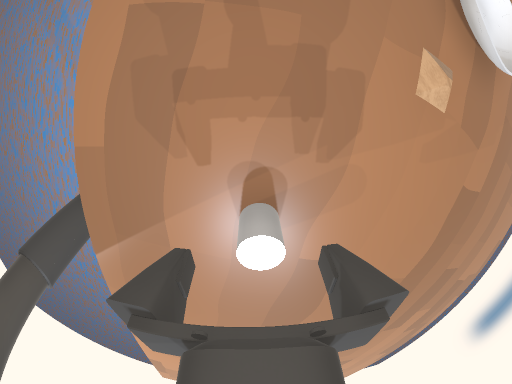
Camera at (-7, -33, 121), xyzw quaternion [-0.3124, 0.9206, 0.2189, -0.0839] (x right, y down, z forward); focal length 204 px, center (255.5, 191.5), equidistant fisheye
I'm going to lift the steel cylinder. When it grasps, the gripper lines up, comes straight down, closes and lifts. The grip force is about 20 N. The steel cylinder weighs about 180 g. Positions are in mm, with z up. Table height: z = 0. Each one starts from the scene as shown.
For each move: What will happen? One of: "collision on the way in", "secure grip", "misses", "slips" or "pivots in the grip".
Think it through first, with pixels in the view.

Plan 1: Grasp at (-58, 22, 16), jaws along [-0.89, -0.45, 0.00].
Open fingertips: (213, 213) and (310, 227)
Their height above the table: 16 mm
Way in: clear.
The fingers overlap it by 19 mm from their tips.
Width at the pads: 26 mm
Once gripped, the pads press on it about 20° from head-on.
Weight: about 180 g
Center of mass: (260, 235), 10 mm horizontally from the middle of where it's gripped
The pads can hold that.
Answer: secure grip

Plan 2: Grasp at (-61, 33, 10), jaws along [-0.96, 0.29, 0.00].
Open fingertips: (227, 194) and (280, 254)
Their height above the table: 10 mm
Way in: clear.
The fingers overlap it by 26 mm from their tips.
Width at the pads: 28 mm
Once gripped, the pads press on it head-on.
Weight: about 180 g
Center of mass: (260, 235), 2 mm horizontally from the middle of where it's gripped
The pads can hold that.
Answer: secure grip
